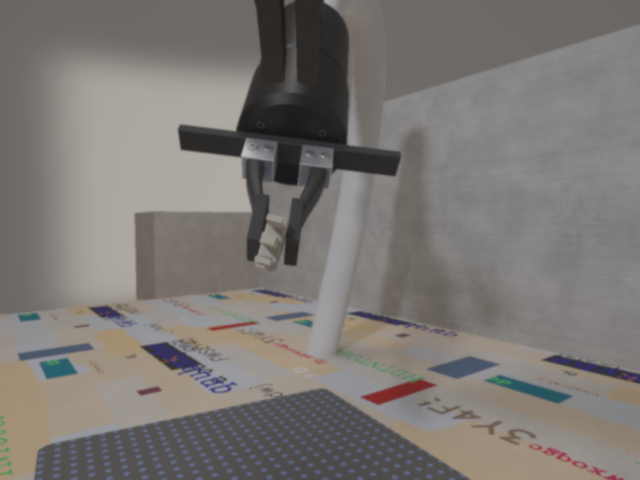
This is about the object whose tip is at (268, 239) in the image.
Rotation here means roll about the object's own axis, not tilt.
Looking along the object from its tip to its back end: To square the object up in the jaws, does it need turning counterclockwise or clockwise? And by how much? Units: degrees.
8.9° counterclockwise

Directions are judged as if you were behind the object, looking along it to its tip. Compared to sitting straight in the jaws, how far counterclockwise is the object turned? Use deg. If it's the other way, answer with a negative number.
8.9

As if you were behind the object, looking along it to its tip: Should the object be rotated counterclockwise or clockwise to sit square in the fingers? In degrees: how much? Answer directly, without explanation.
8.9° clockwise

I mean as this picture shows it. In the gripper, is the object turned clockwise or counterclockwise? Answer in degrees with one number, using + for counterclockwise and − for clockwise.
-8.9
